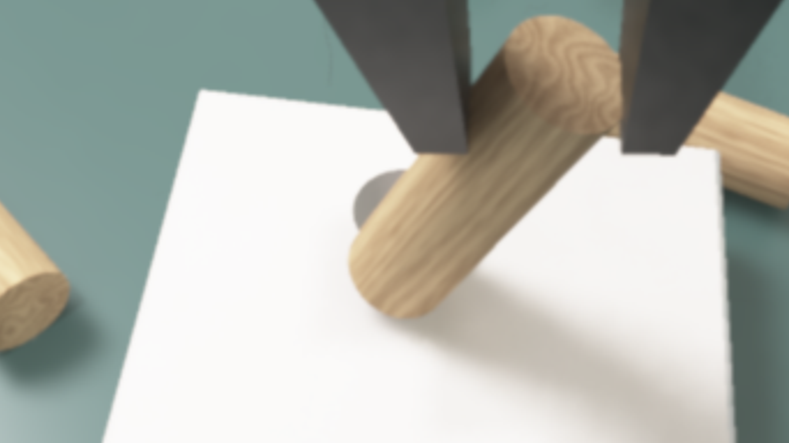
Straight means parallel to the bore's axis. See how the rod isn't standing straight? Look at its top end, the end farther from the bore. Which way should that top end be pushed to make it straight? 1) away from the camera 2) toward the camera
1
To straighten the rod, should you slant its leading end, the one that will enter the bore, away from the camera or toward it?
toward
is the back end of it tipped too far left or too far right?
right
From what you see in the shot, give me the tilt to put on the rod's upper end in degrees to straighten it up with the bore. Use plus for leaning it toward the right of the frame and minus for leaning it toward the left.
-19°
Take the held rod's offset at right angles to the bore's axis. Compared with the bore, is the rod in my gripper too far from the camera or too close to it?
It's too close to the camera.
